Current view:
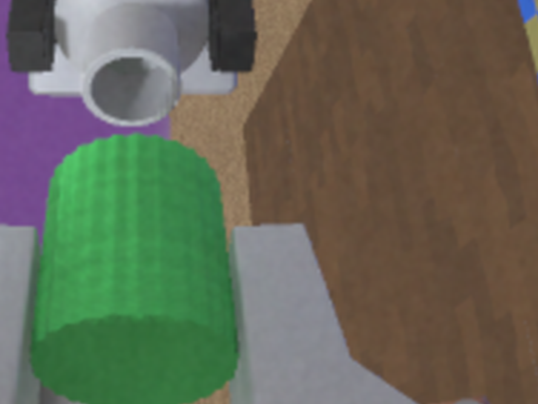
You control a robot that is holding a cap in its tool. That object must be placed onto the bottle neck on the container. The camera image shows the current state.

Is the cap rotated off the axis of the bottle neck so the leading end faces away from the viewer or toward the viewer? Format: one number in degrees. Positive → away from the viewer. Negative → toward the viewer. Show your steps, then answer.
If it were straight, the cap would be seen about 47° from end-on
It's seen about 47° from end-on
Its rear end leans 47 - 47 = 0°
Answer: 0

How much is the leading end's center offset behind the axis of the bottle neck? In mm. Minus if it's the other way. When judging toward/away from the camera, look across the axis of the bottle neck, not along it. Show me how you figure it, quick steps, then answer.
Leading end at [134, 196], bottle neck at [131, 90]
Gap along the axis ≈ 24.2 mm
Pushed straight on, it lands at [134, 88]
Its miss has a component of 1.4 px toward the viewer
Scale that way ≈ 4.7 px/mm
Offset = 1.4 / 4.7 = 0.3 mm
Answer: -0.3
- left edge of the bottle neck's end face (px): [80, 89]
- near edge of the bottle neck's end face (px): [131, 49]
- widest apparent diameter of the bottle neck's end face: 100 px
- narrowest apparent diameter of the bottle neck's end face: 78 px
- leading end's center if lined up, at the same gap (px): [130, 197]
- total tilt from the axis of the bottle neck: 0 degrees
